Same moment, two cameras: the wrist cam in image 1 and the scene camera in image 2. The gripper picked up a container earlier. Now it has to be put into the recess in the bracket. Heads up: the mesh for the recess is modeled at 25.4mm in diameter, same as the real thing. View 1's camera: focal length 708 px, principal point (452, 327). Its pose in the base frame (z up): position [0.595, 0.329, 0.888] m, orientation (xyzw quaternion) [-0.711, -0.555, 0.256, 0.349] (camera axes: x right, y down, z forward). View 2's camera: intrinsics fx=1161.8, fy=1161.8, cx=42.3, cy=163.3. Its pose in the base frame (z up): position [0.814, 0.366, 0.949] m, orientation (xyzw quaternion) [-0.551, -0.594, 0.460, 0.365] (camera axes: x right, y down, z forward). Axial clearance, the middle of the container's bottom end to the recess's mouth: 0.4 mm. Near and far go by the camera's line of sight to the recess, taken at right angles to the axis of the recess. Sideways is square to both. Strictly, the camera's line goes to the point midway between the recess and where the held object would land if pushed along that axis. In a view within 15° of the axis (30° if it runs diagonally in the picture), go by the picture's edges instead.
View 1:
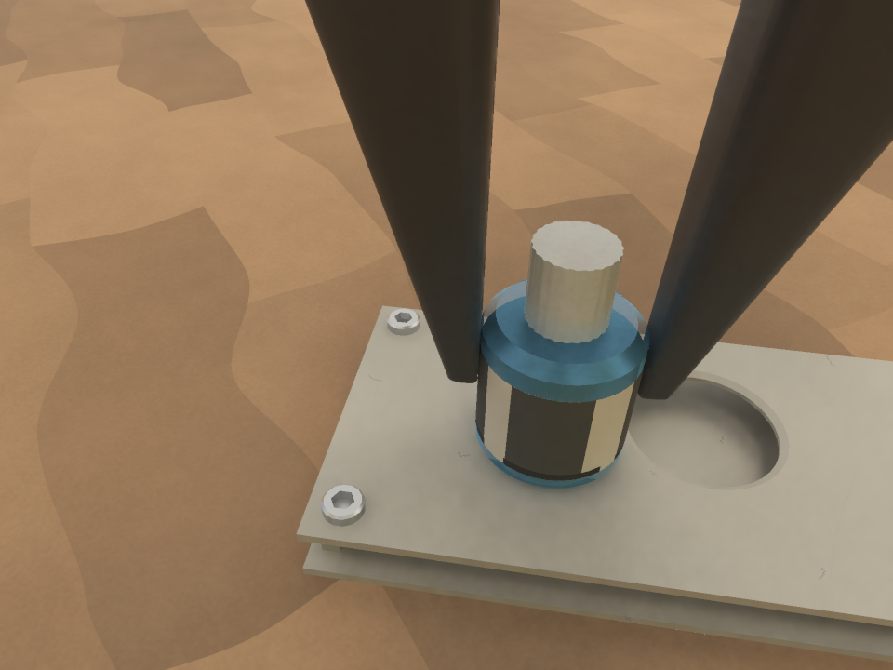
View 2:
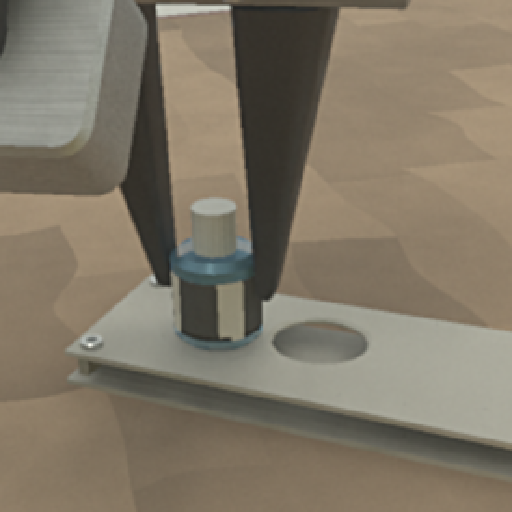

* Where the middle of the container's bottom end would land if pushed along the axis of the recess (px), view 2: (218, 334)
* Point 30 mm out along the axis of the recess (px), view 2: (319, 236)
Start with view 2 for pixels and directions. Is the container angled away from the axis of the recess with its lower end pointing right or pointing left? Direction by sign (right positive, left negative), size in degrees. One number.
1
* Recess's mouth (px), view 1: (702, 424)
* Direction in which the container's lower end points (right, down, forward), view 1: [-0.02, 0.77, 0.64]
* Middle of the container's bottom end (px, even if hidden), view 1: (547, 436)
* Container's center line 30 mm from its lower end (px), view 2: (214, 233)
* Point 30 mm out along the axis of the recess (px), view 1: (753, 278)
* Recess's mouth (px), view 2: (319, 339)
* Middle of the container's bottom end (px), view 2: (218, 333)
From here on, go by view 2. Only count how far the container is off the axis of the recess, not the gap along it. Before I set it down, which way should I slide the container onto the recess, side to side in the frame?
Right
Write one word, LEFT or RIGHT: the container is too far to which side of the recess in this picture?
LEFT
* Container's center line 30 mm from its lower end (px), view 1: (570, 290)
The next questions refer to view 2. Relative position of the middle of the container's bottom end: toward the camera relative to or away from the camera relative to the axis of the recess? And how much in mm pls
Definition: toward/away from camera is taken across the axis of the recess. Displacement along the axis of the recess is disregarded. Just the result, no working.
Away, 2.0 mm
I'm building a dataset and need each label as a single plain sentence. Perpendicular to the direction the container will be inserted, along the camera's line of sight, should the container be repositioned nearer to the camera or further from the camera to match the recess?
It should be repositioned nearer to the camera.
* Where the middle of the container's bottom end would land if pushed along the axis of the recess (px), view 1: (547, 437)
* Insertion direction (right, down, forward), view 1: [-0.02, 0.78, 0.63]
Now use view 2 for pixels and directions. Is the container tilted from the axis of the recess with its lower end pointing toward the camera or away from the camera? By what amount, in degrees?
Away, 1°
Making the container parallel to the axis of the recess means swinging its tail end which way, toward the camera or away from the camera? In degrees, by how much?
Away, 1°
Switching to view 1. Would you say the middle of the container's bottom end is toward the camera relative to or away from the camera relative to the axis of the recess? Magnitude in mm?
Toward, 12.9 mm
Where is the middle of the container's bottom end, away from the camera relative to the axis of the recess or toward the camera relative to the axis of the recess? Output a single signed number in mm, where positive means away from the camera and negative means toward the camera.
-12.9
